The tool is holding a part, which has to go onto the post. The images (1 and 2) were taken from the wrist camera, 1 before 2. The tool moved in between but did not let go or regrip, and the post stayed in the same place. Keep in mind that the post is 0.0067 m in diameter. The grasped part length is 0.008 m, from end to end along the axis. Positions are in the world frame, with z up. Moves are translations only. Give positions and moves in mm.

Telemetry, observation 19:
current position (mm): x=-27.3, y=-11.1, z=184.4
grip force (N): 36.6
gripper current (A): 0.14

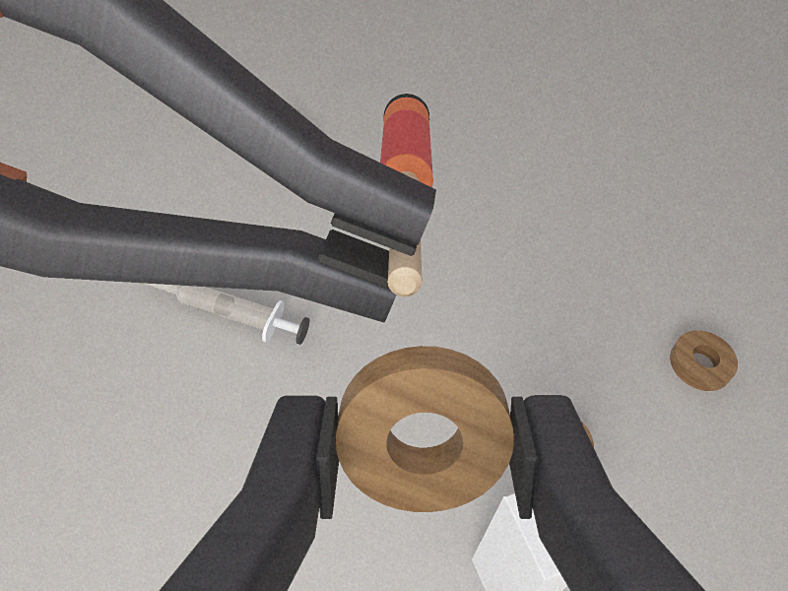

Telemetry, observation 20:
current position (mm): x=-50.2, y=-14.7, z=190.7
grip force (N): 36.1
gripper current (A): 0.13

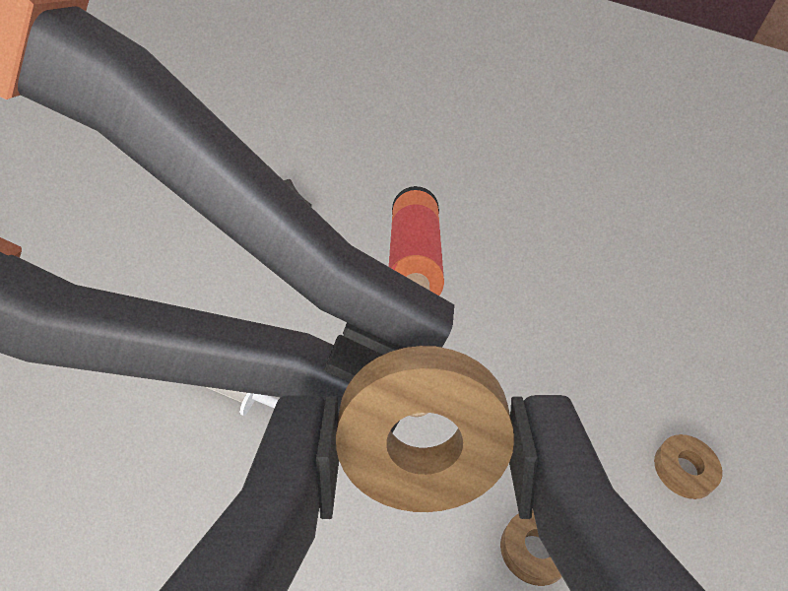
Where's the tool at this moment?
x=-50.2, y=-14.7, z=190.7

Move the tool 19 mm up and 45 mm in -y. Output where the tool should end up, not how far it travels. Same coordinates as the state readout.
x=-50.2, y=-59.7, z=209.7

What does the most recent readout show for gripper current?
0.13 A
